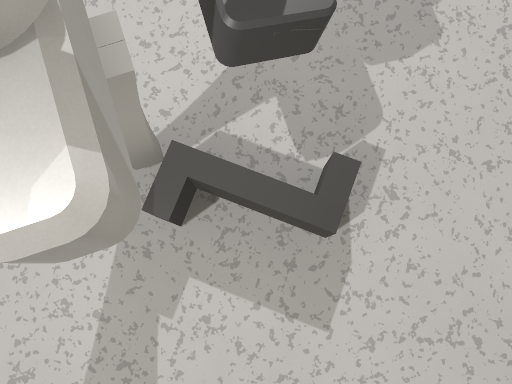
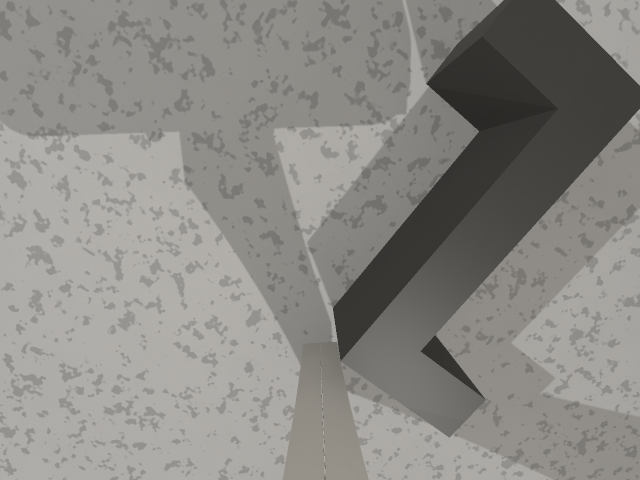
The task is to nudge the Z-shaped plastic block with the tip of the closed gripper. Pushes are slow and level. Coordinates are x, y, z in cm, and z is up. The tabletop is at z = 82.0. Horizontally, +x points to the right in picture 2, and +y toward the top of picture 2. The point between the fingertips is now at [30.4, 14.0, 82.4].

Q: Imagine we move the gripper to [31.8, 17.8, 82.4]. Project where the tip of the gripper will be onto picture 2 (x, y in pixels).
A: [362, 261]

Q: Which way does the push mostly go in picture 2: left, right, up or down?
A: up

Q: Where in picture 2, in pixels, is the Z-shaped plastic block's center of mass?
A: [453, 227]

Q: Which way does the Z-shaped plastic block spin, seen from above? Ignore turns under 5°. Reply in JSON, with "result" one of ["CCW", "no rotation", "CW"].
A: {"result": "CW"}
